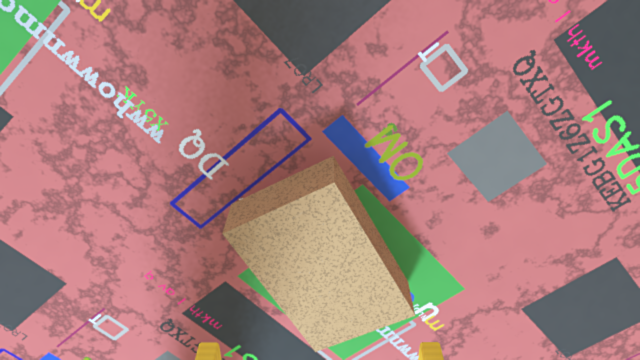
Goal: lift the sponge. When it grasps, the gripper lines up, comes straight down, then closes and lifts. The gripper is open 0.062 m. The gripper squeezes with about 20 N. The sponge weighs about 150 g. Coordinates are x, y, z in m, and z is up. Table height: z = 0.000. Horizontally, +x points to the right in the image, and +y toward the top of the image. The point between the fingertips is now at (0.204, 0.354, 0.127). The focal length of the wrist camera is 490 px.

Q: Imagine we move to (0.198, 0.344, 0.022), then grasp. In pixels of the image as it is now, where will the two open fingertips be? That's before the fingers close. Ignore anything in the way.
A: (247, 196) and (369, 196)

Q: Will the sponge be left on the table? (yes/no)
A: yes
